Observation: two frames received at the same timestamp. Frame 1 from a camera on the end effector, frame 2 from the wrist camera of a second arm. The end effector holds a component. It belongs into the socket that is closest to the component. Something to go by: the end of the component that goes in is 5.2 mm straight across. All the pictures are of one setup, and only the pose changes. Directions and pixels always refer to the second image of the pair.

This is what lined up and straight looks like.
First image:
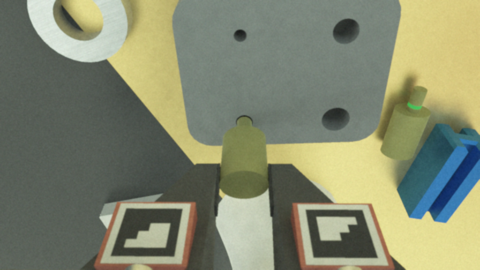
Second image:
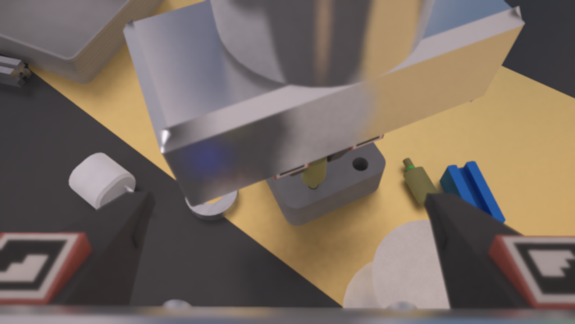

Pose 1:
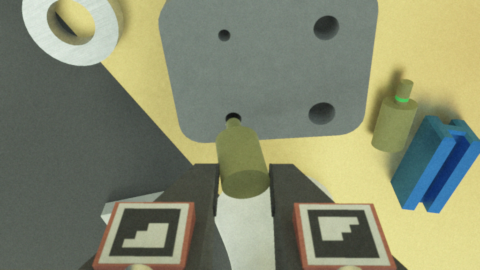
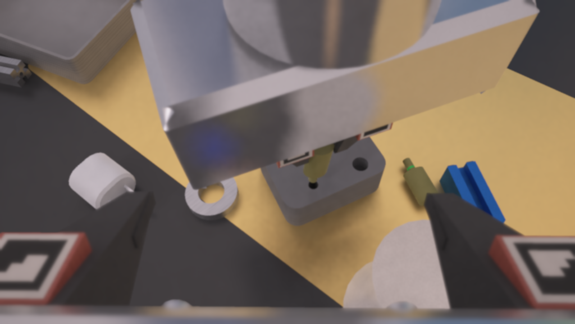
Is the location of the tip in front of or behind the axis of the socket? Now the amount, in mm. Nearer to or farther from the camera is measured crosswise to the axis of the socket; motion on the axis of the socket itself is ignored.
1 mm behind

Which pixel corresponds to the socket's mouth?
[313, 184]

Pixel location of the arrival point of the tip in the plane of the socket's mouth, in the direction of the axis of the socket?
[312, 183]

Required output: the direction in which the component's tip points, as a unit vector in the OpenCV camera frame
[-0.09, 0.57, 0.82]
